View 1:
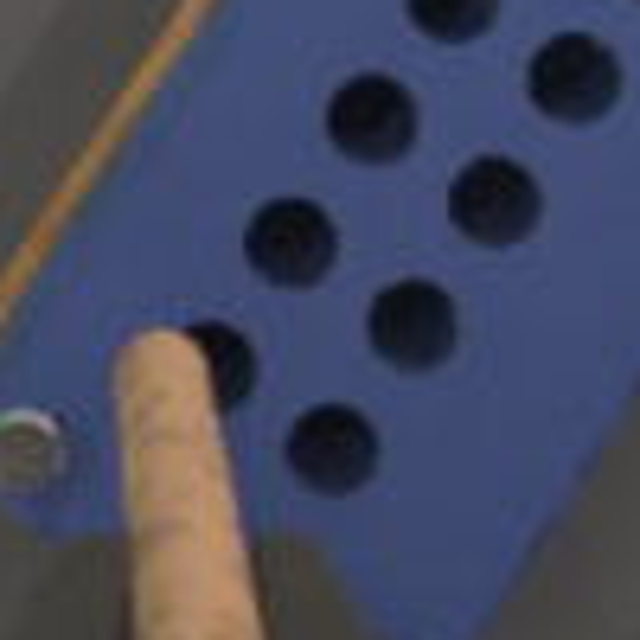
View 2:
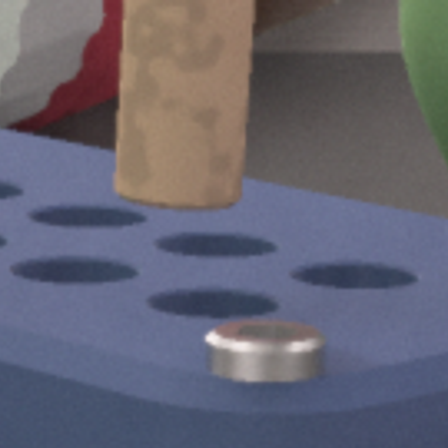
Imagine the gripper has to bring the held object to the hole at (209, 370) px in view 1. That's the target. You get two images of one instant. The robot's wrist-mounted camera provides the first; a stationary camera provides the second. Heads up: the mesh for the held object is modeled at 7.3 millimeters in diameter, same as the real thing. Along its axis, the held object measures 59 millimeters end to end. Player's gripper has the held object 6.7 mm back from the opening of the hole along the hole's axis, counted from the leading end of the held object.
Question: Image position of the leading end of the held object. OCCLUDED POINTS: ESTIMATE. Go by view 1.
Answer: (160, 375)

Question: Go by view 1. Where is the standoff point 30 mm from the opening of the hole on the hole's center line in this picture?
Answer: (224, 486)

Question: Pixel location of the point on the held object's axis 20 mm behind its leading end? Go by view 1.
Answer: (173, 464)

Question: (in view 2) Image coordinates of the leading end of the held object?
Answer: (177, 200)

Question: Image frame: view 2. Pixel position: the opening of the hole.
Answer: (214, 302)

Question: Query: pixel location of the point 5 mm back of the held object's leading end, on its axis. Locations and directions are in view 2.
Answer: (182, 112)

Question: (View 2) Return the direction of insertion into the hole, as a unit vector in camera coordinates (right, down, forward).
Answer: [-0.02, 0.94, 0.35]

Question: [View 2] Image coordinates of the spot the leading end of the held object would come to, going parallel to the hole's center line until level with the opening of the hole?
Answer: (176, 315)

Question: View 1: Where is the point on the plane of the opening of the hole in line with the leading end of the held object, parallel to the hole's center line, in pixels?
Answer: (159, 353)

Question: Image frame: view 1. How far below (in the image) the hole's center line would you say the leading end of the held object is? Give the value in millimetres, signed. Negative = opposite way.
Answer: -1.4

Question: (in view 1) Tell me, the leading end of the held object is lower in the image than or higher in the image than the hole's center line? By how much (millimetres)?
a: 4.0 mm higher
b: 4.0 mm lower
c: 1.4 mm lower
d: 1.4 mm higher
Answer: d

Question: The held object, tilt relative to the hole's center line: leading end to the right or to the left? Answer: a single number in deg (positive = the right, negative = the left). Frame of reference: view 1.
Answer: -2

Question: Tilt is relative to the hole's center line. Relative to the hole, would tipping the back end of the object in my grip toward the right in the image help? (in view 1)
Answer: No

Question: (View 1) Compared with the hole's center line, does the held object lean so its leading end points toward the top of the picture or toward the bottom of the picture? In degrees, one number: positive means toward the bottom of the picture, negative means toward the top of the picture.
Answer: -3

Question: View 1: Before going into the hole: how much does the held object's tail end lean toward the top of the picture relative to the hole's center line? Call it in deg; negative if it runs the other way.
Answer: -3

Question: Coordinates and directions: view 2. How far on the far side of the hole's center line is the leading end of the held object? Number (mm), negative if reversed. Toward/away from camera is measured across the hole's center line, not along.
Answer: -3.7

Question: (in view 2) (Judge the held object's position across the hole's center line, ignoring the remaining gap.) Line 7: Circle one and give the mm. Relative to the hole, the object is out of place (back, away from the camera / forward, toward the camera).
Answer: Forward, toward the camera, 3.7 mm

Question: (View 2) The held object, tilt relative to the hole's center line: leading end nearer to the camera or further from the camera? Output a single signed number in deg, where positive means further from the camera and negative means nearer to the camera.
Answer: -1
